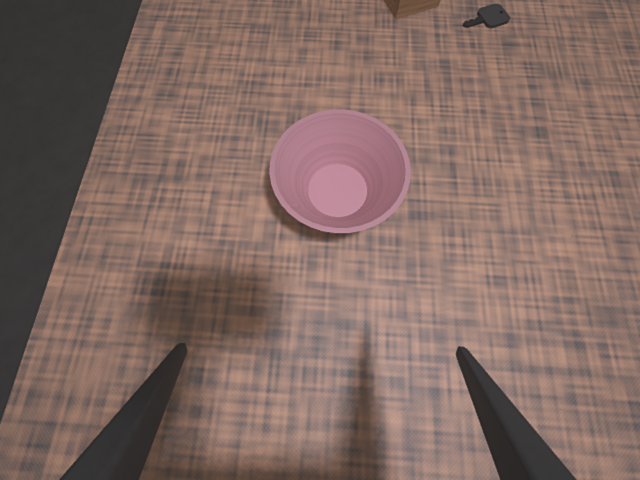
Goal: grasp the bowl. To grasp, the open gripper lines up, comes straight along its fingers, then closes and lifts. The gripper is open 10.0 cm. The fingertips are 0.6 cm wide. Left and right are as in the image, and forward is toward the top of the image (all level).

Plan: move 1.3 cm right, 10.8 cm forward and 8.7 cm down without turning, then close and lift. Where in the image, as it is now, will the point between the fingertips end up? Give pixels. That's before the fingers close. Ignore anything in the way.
(338, 193)

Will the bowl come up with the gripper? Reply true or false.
false

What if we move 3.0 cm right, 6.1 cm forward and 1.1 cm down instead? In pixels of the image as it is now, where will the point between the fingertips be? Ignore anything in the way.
(385, 210)

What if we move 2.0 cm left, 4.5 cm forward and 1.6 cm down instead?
(278, 245)

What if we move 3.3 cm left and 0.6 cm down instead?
(237, 348)

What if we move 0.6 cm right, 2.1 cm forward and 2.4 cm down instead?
(333, 301)

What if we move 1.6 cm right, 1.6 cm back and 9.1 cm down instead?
(346, 376)

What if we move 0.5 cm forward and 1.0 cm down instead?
(321, 335)

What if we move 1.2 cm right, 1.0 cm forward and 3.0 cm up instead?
(362, 312)
